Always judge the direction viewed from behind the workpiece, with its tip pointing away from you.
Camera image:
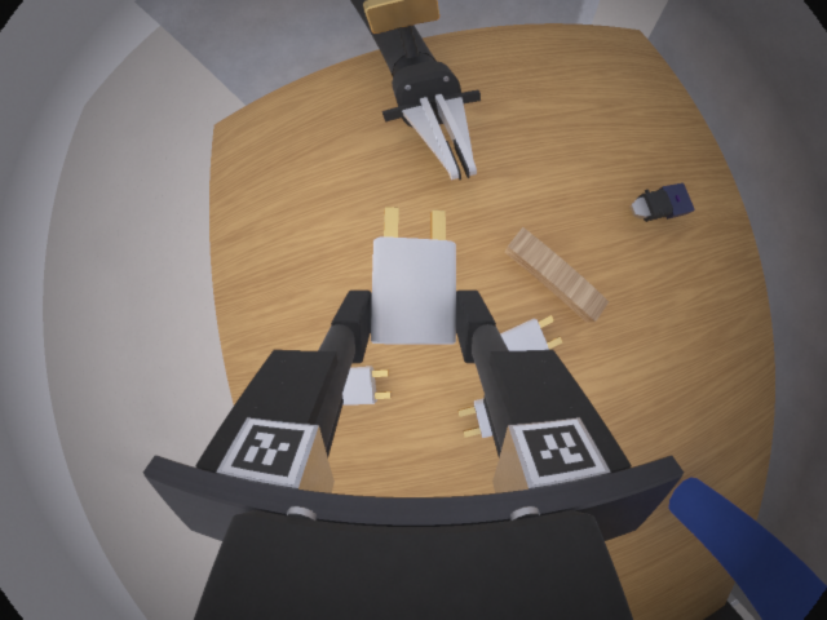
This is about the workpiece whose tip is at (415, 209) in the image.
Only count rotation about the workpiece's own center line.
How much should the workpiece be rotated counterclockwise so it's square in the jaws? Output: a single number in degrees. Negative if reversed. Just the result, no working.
8
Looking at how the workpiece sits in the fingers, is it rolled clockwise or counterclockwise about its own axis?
Clockwise
